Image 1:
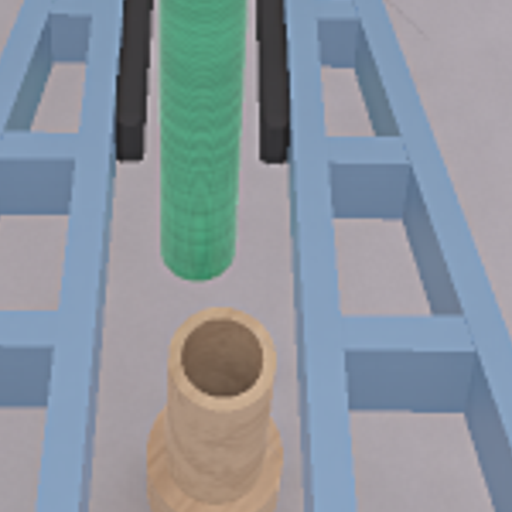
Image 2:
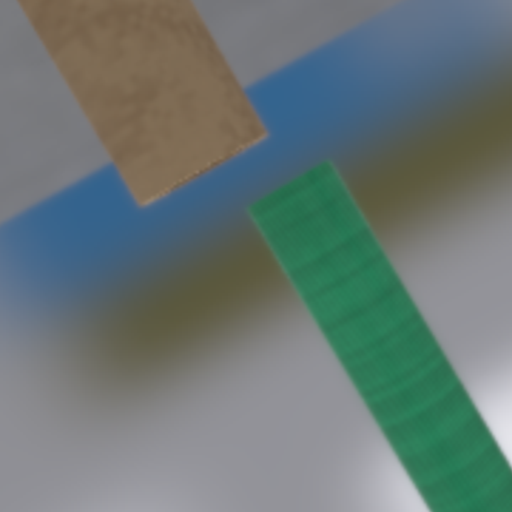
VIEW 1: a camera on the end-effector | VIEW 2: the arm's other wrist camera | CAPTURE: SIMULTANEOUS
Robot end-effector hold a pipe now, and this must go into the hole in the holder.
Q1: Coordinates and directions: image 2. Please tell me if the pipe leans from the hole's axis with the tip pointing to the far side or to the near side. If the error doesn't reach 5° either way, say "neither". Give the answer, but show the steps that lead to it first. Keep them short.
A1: Tip at (287, 183)
30 mm back along its center line: (467, 483)
If it were straight, that would be at (461, 485)
The difference has a component of 1.3 px to the near side
At about 3.3 px/mm, that's 1.3 / 3.3 = 0.4 mm
Its tail end leans asin(0.4 / 30) = 1° that way, so its tip points to the far side
So: neither
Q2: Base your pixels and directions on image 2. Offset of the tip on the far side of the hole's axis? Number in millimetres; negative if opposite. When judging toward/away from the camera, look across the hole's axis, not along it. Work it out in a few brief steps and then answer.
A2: Image 2: tip at (287, 183), hole at (204, 170)
Image 1: tip at (198, 246), hole at (222, 357)
Let g be the gap along the axis, d the offset away from image 2's camera, and s the offset to the right in image 2
s ≈ 5.2 mm
In image 2 it looks 4.3 mm out along the axis: 1.0 g + 0.04 d = 4.3
In image 1 it looks 10.5 mm out along the axis: 0.5 g + 0.85 d + 0.15 s = 10.5
Solving: g = 3.9 mm, d = 9.1 mm
So: 9.1
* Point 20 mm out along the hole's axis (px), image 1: (231, 241)
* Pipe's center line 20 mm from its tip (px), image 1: (200, 128)
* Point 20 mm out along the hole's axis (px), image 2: (335, 395)
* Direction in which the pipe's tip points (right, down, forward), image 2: [-0.51, -0.86, -0.11]
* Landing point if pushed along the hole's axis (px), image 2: (263, 141)
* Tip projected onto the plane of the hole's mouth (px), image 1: (196, 268)
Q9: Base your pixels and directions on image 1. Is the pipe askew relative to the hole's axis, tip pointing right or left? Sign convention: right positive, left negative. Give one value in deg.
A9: 1
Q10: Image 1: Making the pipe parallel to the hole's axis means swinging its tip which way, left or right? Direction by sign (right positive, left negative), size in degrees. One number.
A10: -1
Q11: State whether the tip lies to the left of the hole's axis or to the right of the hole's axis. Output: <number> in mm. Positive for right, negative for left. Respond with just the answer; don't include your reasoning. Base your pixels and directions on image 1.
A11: -3.3
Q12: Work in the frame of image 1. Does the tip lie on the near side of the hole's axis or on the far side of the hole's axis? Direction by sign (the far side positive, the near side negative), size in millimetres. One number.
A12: 9.9
